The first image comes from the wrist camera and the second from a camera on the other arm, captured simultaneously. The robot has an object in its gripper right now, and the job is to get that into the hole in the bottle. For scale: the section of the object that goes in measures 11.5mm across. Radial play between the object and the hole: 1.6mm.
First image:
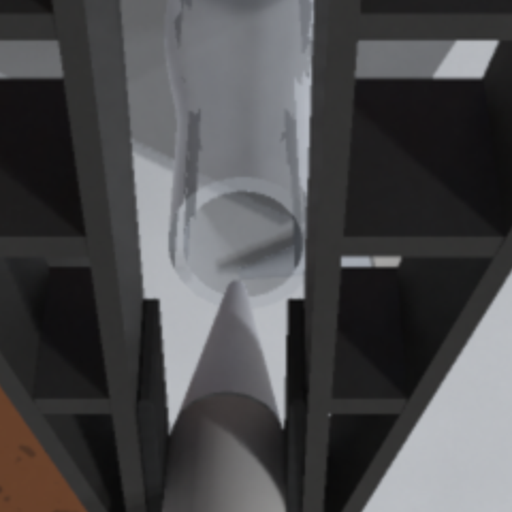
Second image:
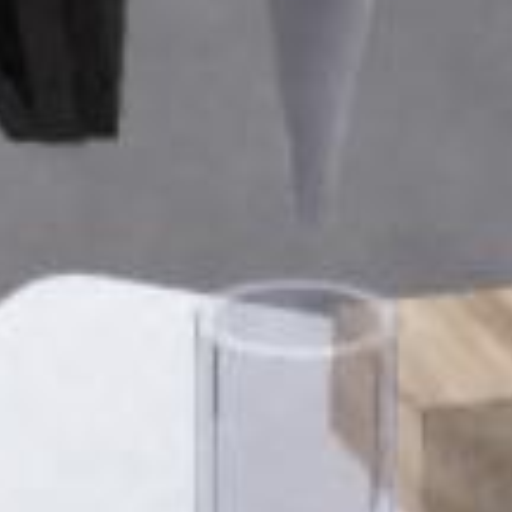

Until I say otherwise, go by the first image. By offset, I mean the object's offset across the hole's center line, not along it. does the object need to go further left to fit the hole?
no
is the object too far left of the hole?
yes
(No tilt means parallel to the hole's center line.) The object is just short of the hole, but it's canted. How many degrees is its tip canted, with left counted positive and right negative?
-2°
